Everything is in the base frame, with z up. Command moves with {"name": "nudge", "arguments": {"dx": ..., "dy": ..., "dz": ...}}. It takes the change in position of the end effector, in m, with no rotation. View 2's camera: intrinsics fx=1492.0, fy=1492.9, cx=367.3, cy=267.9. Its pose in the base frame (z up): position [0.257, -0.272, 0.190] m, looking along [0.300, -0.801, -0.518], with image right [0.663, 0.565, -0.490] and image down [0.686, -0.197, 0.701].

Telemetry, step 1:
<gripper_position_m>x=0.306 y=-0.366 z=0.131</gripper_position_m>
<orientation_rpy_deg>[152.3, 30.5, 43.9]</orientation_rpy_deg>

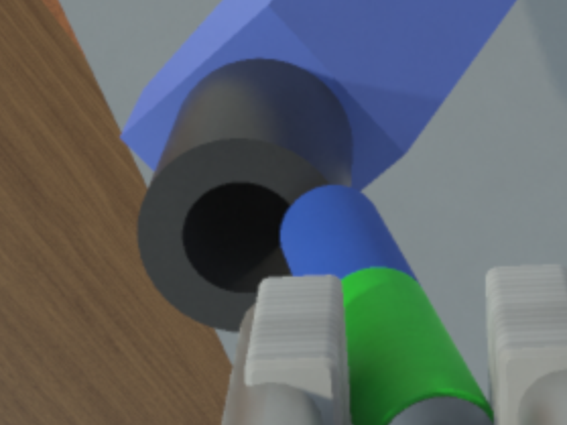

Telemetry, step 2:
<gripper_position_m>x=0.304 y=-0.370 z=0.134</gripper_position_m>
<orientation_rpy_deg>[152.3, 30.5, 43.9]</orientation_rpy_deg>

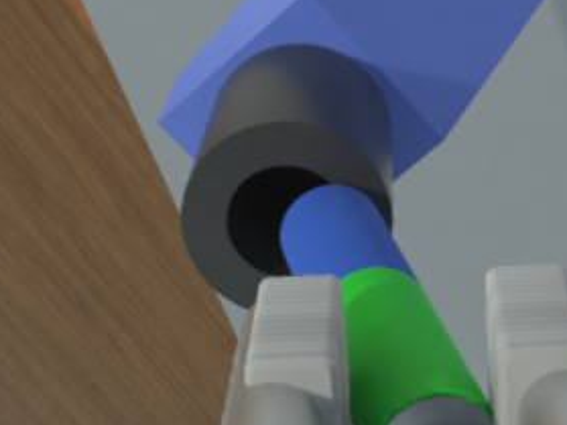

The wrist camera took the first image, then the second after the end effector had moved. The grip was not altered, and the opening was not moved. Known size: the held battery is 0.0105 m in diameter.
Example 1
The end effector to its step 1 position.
{"name": "nudge", "arguments": {"dx": 0.002, "dy": 0.004, "dz": -0.003}}
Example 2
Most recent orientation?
[152.3, 30.5, 43.9]
